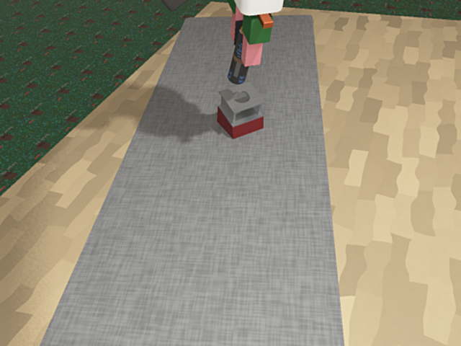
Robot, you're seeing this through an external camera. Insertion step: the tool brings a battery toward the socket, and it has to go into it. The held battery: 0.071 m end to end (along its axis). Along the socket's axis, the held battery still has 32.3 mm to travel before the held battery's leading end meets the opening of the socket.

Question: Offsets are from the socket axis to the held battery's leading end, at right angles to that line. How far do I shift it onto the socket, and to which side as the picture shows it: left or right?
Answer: 7.9 mm to the right

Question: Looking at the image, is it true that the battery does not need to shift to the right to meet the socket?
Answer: No

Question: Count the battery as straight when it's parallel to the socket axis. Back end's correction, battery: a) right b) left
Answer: b

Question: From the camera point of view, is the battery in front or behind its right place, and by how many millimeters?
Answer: In front, 3.5 mm

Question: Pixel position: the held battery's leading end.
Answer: (236, 77)

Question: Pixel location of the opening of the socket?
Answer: (241, 96)

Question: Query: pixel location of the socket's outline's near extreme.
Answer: (240, 102)

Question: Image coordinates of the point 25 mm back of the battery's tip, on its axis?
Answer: (240, 62)

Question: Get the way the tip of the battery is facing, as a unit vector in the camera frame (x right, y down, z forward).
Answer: [-0.17, 0.51, 0.84]

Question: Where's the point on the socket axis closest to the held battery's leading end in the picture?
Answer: (243, 76)
